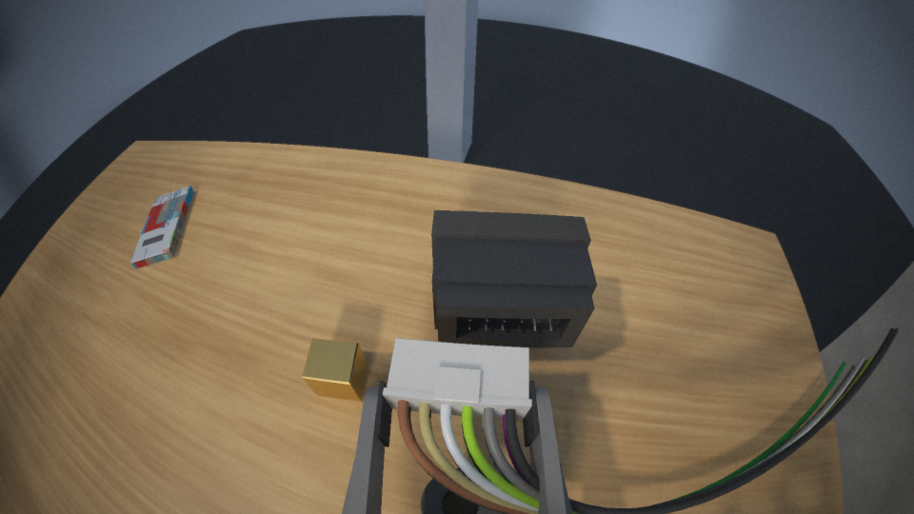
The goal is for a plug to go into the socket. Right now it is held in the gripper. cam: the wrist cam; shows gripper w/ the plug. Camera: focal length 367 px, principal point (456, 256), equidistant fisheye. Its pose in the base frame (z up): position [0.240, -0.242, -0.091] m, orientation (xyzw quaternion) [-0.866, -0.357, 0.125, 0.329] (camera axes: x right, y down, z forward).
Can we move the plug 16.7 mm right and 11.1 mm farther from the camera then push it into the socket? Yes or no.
No. Swing the plug's rear end 3 deg right and 2 deg closer to the camera, pivoting on its leading end. Then make that move, and guide it straight in.
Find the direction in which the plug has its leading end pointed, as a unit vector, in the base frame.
[-0.64, 0.77, 0.04]
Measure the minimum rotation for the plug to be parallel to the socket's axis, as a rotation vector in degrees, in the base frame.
[-2, -2, 3]
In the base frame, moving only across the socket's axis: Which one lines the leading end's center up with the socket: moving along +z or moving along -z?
-z
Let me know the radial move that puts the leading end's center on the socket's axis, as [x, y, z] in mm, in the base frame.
[13.0, 12.0, -9.4]
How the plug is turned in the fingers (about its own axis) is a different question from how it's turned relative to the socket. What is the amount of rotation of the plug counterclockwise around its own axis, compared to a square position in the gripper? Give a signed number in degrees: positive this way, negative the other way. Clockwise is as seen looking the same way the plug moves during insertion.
0
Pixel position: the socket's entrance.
(512, 329)
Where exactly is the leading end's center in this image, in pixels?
(461, 353)
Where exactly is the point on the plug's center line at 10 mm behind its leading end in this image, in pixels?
(459, 383)
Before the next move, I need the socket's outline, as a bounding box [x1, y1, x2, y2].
[456, 317, 571, 339]
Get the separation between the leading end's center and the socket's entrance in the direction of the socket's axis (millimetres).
14.3
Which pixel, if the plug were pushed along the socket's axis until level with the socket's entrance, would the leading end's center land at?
(462, 314)
